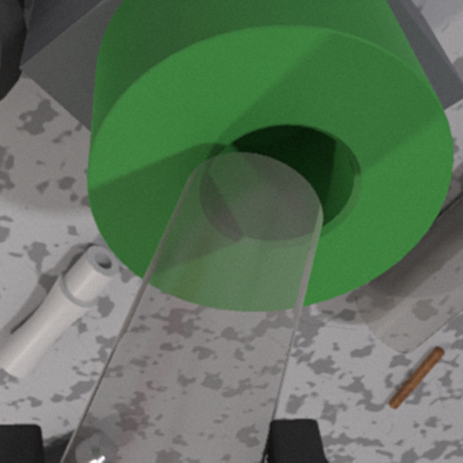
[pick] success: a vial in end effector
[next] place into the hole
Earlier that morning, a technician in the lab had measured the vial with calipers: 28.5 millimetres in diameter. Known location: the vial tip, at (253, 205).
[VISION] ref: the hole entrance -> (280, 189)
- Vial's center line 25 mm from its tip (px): (222, 294)
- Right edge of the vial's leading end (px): (315, 207)
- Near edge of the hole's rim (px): (269, 130)
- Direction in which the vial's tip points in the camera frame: [0.31, -0.59, 0.75]
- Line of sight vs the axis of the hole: 40.3 deg
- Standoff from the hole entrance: 8 mm
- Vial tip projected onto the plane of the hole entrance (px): (248, 179)
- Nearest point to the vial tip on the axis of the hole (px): (285, 215)
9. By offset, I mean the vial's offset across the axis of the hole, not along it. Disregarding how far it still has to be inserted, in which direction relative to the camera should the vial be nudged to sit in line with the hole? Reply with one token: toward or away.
away
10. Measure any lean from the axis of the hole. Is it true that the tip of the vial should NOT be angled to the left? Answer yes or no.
no
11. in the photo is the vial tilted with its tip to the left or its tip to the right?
right
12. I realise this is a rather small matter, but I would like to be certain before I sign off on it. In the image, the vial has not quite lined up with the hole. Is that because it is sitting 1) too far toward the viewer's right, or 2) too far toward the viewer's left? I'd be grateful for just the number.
2
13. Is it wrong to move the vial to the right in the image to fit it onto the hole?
No
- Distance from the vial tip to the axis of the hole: 7 mm
